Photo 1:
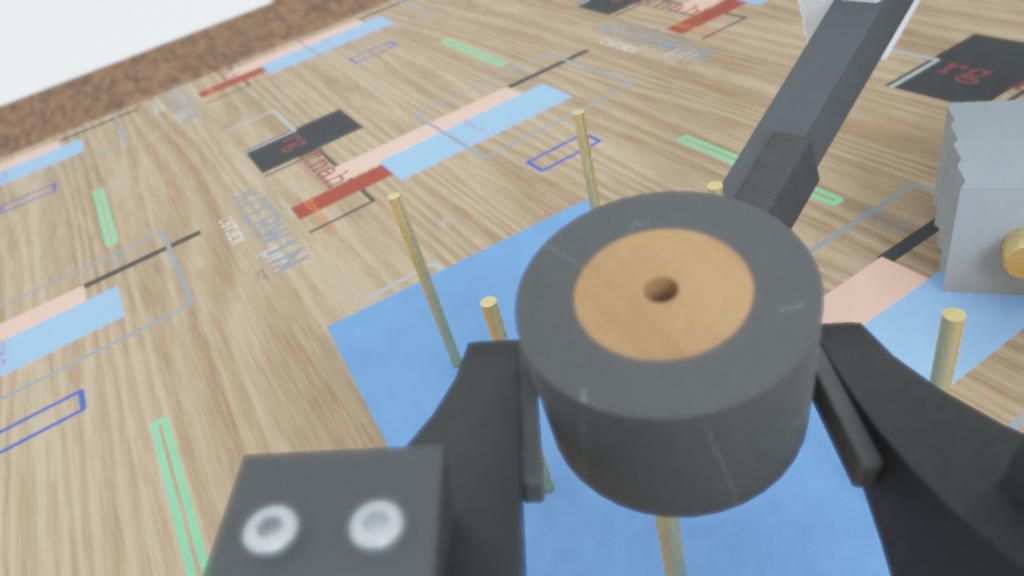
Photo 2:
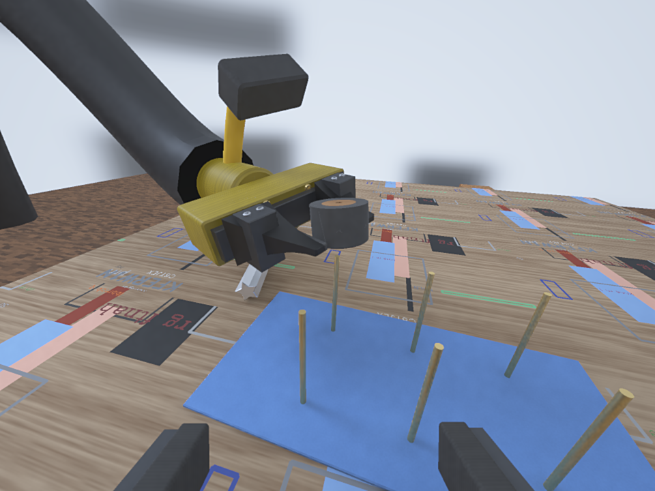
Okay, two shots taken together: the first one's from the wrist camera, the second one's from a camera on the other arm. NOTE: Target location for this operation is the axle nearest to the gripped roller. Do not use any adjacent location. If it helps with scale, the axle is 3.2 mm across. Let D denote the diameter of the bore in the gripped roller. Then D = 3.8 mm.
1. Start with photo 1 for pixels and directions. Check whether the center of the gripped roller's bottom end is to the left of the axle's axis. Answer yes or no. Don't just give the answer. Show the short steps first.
Bottom at [673, 401], axle at [663, 498]
Gap along the axis ≈ 13.6 mm
Pushed straight on, it lands at [681, 466]
Its miss has a component of 22.2 px to the right
Scale that way ≈ 7.43 px/mm
Offset = 22.2 / 7.43 = 3.0 mm
Final answer: No
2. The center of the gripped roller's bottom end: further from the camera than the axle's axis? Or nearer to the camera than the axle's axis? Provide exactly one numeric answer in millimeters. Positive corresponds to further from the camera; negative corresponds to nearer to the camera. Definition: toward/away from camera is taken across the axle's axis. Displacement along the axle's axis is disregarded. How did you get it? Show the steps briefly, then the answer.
Photo 1: bottom at [673, 401], axle at [663, 498]
Photo 2: bottom at [340, 239], axle at [337, 256]
Let g be the gap along the axis, d the offset away from photo 1's camera, and s the offset to the right in photo 1
s ≈ 3.0 mm
In photo 1 it looks 11.7 mm out along the axis: 0.57 g + 0.82 d - 0.02 s = 11.7
In photo 2 it looks 9.5 mm out along the axis: 0.89 g - 0.33 d - 0.33 s = 9.5
Solving: g = 13.6 mm, d = 4.9 mm
Final answer: +4.9
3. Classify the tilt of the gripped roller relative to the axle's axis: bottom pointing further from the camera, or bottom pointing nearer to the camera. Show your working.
If it were straight, the gripped roller would be seen about 42° from end-on
It's seen about 34° from end-on
Its top leans 42 - 34 = 8° nearer to the camera, so its bottom points further from the camera
Final answer: Further
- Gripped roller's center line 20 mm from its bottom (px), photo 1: [661, 297]
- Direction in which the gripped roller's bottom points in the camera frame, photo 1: [0.22, 0.67, 0.71]
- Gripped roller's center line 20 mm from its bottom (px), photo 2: [338, 205]
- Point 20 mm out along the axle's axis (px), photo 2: [339, 225]
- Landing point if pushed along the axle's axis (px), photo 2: [339, 260]
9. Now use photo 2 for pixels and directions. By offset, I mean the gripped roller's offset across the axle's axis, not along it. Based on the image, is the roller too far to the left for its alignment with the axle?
No
